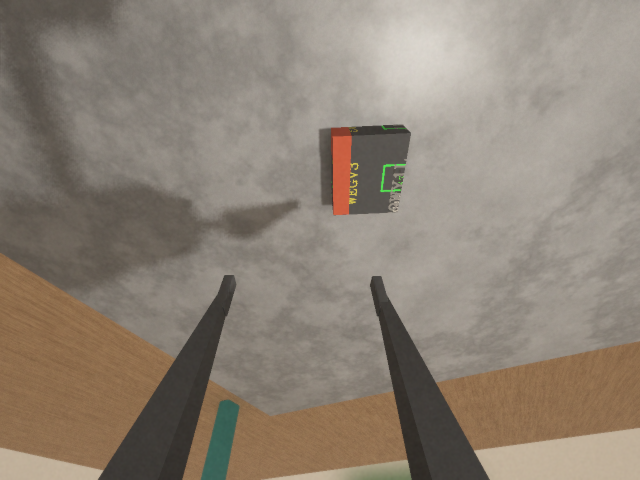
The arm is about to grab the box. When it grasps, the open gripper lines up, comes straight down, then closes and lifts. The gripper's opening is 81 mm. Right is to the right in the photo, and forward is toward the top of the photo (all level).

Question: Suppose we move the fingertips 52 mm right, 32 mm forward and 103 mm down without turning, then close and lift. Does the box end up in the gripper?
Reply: Yes
